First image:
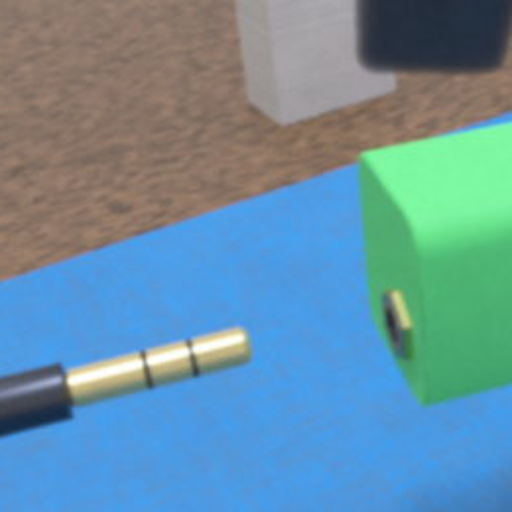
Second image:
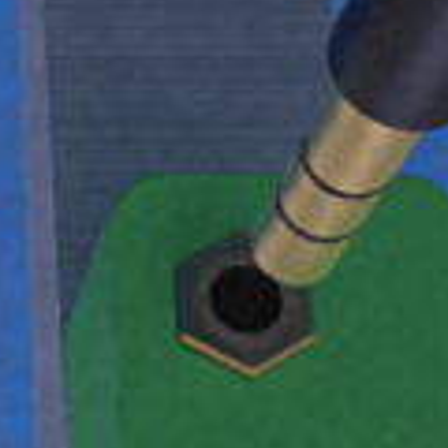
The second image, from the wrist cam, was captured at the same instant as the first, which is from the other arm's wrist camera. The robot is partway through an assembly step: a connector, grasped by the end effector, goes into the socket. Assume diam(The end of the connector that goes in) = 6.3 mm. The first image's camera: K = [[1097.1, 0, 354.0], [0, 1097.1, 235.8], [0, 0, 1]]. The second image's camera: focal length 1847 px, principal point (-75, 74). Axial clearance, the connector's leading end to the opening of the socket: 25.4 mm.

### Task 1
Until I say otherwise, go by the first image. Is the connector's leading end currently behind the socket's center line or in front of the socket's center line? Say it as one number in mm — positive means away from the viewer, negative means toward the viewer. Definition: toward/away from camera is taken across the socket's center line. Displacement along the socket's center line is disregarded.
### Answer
-5

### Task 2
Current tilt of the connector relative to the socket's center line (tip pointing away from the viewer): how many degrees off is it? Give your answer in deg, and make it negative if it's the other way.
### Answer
-1

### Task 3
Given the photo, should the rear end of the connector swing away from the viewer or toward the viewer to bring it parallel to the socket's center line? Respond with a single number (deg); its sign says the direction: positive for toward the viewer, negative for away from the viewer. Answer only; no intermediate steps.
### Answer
1
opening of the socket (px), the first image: (392, 326)
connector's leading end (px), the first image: (248, 344)
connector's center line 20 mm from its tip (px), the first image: (128, 374)
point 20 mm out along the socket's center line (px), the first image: (280, 352)
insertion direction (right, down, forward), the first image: [0.95, -0.21, 0.21]
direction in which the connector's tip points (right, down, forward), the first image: [0.95, -0.23, 0.19]
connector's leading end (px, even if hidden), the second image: (291, 249)
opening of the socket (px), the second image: (245, 299)
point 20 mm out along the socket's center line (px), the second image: (296, 215)
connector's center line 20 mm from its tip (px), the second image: (361, 133)
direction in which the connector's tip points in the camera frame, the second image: [-0.05, 0.46, 0.89]
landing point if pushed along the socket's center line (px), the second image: (226, 352)
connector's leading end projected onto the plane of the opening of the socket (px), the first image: (394, 309)
